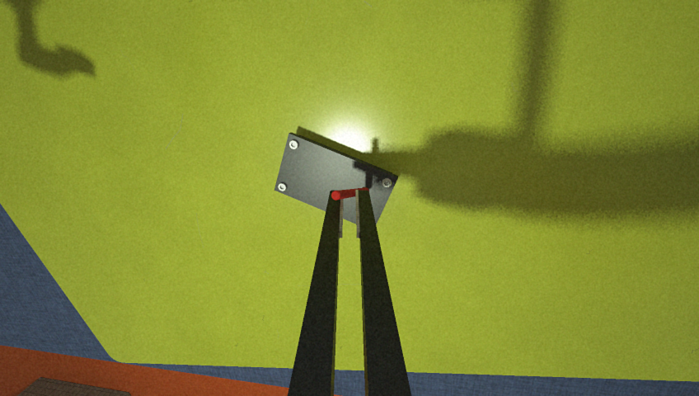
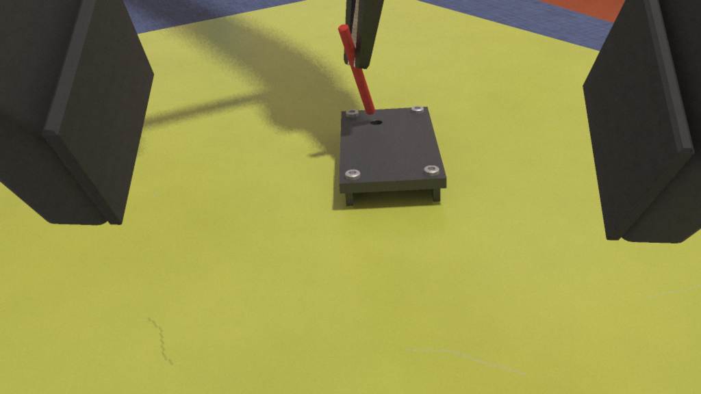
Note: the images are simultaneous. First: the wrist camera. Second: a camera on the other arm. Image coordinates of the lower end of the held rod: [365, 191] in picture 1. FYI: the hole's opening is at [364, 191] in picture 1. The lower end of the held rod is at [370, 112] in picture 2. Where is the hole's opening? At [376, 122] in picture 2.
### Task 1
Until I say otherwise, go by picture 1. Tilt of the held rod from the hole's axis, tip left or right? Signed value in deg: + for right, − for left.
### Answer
16
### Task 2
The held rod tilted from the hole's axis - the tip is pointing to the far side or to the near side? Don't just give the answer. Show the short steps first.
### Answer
Tip at [365, 191]
30 mm back along its center line: [349, 193]
If it were straight, that would be at [359, 210]
The difference has a component of 11.5 px to the near side
At about 1.66 px/mm, that's 11.5 / 1.66 = 6.9 mm
Its back end leans asin(6.9 / 30) = 13° that way, so its tip points to the far side
Answer: far side
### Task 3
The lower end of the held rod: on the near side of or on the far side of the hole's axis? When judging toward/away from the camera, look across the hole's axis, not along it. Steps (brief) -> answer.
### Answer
Picture 1: tip at [365, 191], hole at [364, 191]
Picture 2: tip at [370, 112], hole at [376, 122]
Let g be the gap along the axis, d the offset away from picture 1's camera, and s the offset to the right in picture 1
s ≈ 0.7 mm
In picture 1 it looks -0.2 mm out along the axis: 0.38 g + 0.92 d = -0.2
In picture 2 it looks 4.9 mm out along the axis: 0.92 g + 0.03 d + 0.39 s = 4.9
Solving: g = 5.1 mm, d = -2.3 mm
Answer: near side
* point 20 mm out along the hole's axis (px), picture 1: [360, 202]
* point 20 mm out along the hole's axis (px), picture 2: [374, 82]
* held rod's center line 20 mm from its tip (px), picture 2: [360, 79]
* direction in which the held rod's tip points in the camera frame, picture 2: [0.27, 0.66, 0.70]
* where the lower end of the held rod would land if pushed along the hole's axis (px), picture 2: [371, 122]
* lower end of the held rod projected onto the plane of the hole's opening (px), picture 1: [366, 188]
